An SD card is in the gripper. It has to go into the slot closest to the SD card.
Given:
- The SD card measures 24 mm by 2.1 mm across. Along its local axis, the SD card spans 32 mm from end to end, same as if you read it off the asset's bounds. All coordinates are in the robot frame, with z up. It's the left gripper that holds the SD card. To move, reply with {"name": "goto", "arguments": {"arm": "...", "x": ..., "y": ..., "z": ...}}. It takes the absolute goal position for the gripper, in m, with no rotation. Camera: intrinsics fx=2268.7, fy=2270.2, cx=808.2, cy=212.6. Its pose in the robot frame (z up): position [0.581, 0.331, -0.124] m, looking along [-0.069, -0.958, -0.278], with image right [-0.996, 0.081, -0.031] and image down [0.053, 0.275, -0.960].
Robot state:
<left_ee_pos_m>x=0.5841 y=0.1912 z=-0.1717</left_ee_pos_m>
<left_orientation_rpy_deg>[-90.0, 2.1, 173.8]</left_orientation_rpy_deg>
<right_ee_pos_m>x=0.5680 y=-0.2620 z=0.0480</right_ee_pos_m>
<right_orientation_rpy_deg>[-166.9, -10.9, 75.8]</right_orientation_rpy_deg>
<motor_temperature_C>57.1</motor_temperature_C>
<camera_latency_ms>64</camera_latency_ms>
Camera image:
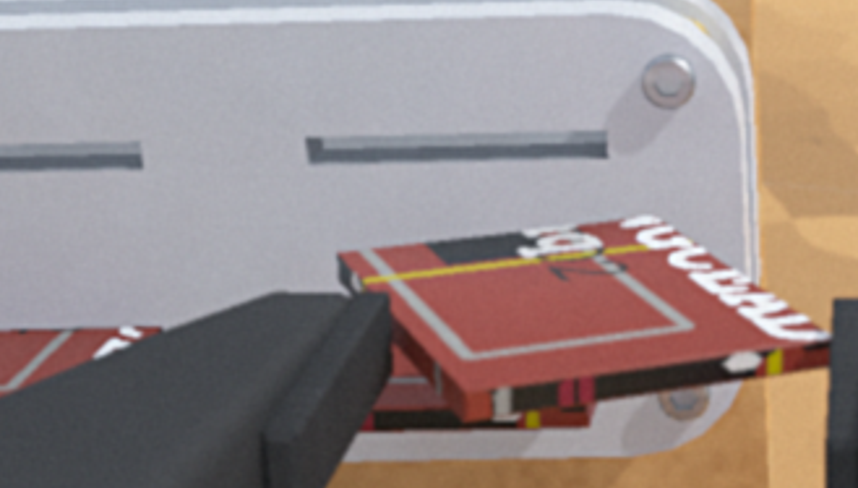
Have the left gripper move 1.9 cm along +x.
{"name": "goto", "arguments": {"arm": "left", "x": 0.6031, "y": 0.1912, "z": -0.1717}}

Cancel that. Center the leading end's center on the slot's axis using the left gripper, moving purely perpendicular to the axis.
{"name": "goto", "arguments": {"arm": "left", "x": 0.5900, "y": 0.1906, "z": -0.1685}}
